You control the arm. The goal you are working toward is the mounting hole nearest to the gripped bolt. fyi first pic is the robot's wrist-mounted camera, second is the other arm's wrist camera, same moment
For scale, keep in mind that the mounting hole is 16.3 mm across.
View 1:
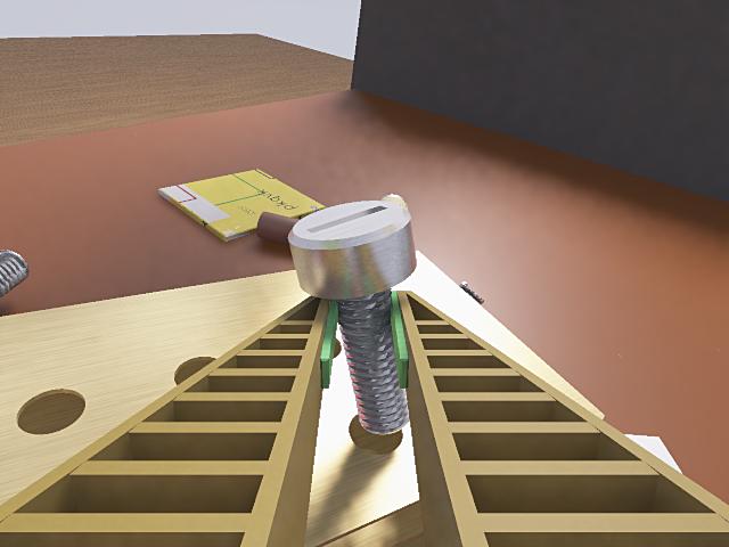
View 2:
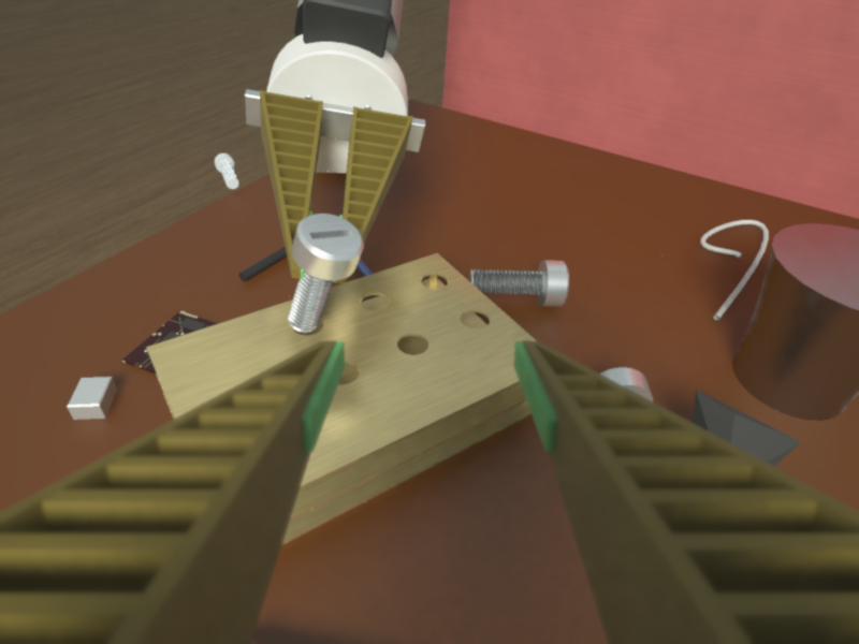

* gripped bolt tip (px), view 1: [385, 417]
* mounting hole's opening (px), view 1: [375, 431]
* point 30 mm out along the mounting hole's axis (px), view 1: [393, 354]
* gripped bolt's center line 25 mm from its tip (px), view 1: [372, 345]
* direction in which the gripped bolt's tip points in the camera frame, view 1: [0.17, 0.90, 0.41]
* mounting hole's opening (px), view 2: [308, 324]
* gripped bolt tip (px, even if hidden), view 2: [302, 321]
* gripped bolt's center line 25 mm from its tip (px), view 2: [313, 288]
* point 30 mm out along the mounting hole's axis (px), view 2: [303, 279]
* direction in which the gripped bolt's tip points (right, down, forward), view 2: [-0.37, 0.63, 0.69]
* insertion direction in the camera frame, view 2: [-0.06, 0.76, 0.65]
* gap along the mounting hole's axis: 0.43 cm
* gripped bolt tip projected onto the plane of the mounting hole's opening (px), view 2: [303, 327]
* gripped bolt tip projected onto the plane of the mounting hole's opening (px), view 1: [383, 427]

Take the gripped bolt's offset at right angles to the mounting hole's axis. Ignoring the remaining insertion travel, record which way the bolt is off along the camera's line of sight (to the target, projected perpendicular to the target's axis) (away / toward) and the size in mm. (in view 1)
Away, 2.3 mm

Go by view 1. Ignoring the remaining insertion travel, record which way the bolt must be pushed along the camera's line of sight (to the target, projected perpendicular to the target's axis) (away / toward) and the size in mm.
Toward, 2.3 mm

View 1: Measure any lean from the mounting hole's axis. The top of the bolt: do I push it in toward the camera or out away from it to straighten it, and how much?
In toward the camera, 4 degrees

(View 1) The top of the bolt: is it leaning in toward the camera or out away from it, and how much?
Out away from the camera, 4 degrees

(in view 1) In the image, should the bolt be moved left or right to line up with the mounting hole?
Left

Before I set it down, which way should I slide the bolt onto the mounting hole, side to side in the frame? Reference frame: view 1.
Left

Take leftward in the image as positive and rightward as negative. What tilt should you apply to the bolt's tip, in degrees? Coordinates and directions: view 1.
19°

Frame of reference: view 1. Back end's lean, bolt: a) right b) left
b

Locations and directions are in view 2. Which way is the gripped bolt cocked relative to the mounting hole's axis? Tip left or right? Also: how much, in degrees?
16° left

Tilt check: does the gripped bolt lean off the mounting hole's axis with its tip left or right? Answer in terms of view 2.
left

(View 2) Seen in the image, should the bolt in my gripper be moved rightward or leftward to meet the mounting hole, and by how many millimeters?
Rightward, 2.5 mm

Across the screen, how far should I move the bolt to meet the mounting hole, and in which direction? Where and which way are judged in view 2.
2.5 mm to the right
